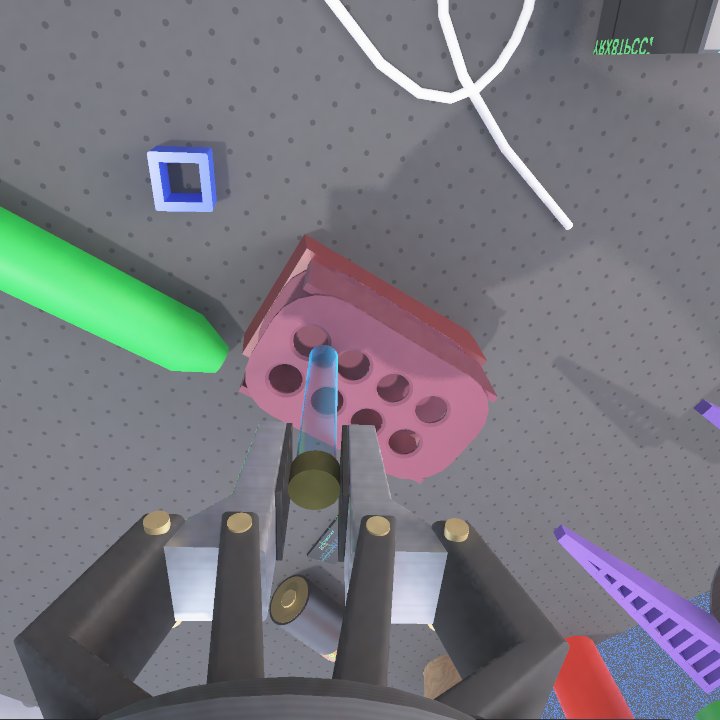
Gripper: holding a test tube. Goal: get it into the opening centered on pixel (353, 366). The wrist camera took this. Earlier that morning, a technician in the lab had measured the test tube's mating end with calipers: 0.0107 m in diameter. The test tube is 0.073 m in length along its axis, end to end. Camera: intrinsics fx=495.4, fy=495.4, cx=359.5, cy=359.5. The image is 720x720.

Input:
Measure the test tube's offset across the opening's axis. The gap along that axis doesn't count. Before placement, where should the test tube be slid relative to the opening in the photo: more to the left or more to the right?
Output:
It should be slid more to the right.
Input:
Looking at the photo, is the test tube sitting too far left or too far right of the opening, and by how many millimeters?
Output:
Too far left, 11.1 mm
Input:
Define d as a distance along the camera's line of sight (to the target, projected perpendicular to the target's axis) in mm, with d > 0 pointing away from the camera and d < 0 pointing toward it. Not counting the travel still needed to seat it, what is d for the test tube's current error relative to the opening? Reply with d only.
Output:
-4.4
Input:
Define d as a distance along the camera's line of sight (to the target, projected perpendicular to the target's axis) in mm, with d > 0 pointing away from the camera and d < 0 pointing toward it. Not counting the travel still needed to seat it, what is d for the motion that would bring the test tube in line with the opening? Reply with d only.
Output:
4.4
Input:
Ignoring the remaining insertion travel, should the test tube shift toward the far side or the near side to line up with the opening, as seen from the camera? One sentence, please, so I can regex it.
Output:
It should shift toward the far side.
